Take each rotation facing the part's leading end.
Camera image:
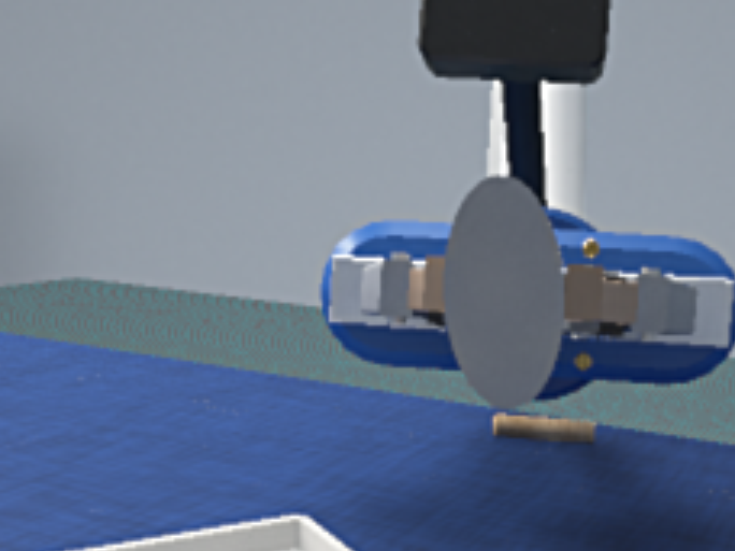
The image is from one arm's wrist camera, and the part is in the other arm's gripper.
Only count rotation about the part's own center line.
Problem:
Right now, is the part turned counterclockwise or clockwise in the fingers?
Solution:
Counterclockwise
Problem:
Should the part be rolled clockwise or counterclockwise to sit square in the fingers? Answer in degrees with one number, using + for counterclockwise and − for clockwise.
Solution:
-6
